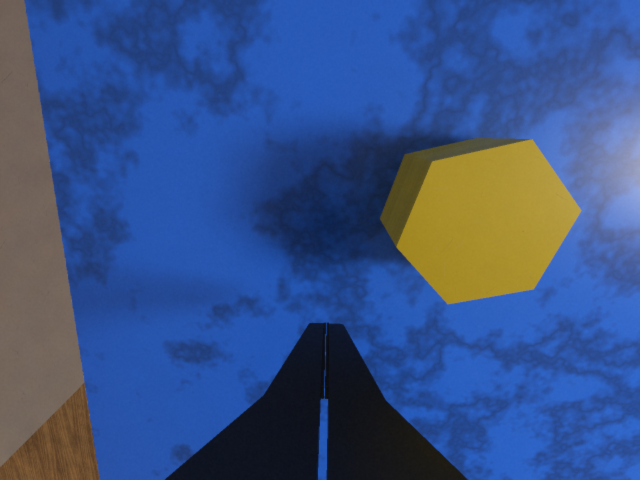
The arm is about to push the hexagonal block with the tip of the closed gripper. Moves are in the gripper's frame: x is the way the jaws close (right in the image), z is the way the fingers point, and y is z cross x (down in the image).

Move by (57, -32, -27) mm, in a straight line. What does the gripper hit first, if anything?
Nothing
